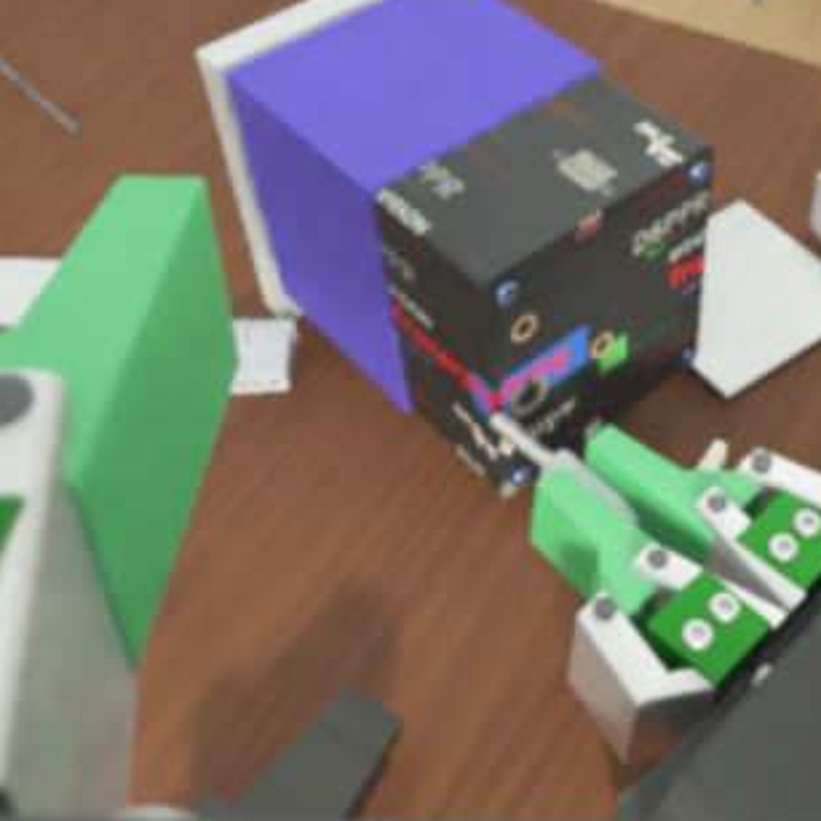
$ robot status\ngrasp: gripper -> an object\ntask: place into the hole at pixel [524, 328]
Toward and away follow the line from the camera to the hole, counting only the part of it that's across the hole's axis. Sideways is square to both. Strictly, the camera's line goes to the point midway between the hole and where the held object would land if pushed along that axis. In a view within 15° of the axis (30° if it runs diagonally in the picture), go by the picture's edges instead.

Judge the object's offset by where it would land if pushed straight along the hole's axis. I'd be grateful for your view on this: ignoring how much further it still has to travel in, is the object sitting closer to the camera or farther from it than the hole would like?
farther
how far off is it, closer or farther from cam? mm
farther, 11 mm
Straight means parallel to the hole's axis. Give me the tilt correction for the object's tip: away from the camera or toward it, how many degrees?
Away from the camera, 5°
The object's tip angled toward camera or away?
toward
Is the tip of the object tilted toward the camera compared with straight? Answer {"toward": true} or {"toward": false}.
{"toward": true}
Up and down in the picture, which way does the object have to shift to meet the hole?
Up
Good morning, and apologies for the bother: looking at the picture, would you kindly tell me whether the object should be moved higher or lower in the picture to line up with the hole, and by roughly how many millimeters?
Higher, by 19 mm
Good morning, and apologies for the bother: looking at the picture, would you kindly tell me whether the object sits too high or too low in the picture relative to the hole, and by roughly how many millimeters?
Too low, by 19 mm
